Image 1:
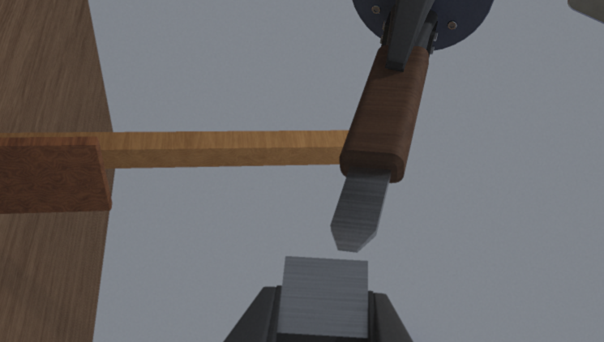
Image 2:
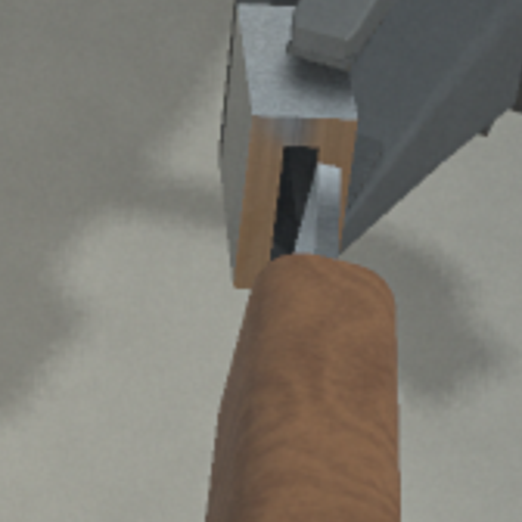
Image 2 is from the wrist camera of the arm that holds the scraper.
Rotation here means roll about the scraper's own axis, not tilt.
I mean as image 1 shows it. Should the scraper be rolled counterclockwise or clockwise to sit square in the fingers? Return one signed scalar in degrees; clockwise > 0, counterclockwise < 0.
11
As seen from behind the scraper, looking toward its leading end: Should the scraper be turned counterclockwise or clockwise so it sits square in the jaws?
Counterclockwise
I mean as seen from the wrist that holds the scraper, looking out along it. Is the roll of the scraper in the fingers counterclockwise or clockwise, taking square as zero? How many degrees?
11 deg clockwise
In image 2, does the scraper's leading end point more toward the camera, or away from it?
Away
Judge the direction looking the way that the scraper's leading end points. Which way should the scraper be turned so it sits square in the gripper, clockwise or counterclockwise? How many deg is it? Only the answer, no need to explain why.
11 deg counterclockwise
